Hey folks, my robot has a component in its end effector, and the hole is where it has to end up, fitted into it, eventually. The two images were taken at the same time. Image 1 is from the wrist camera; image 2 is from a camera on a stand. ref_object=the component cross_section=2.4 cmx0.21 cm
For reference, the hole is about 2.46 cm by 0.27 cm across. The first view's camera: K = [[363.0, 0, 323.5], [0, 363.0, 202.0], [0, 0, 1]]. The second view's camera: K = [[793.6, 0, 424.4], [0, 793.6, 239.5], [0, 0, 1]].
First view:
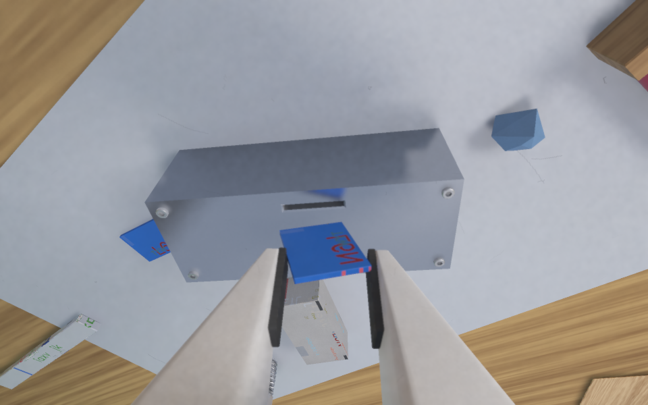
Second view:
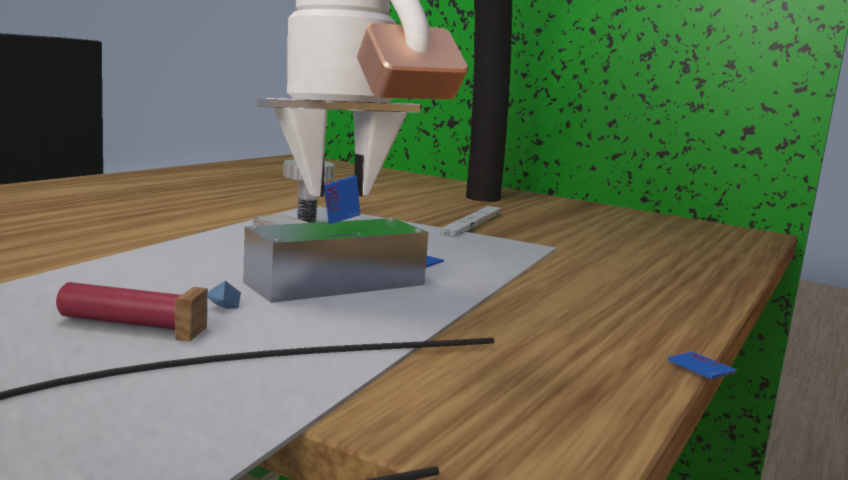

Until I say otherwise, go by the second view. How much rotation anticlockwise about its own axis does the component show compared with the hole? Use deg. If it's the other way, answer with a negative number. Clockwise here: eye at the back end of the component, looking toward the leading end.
-6

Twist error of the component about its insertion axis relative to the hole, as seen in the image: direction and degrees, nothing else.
clockwise 6°

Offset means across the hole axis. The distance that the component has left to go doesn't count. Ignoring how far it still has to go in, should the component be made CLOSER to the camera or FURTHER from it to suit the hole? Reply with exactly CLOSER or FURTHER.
CLOSER

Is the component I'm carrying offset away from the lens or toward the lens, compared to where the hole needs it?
It's offset away from the lens.

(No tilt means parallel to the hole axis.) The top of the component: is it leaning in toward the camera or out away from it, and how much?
In toward the camera, 20 degrees

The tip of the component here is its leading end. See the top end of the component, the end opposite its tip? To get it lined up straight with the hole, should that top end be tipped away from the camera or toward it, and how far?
Away from the camera, 20 degrees.

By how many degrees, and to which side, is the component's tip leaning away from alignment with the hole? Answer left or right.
8 degrees, right

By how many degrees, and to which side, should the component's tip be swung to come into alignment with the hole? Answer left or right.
8 degrees, left
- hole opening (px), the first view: (313, 206)
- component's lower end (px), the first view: (311, 228)
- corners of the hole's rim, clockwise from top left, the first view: (282, 206), (343, 201), (344, 207), (283, 211)
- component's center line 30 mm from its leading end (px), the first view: (332, 271)
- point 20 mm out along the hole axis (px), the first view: (310, 241)
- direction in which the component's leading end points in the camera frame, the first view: [-0.25, -0.38, 0.89]
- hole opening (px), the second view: (344, 234)
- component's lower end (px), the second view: (344, 219)
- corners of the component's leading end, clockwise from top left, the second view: (328, 223), (359, 214), (360, 215), (329, 224)
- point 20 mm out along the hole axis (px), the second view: (345, 207)
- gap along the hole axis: 11 mm
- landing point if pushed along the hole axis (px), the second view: (343, 234)
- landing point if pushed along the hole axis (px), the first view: (312, 209)

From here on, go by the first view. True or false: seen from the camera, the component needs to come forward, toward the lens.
True

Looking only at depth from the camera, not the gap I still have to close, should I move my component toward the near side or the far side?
Toward the near side.
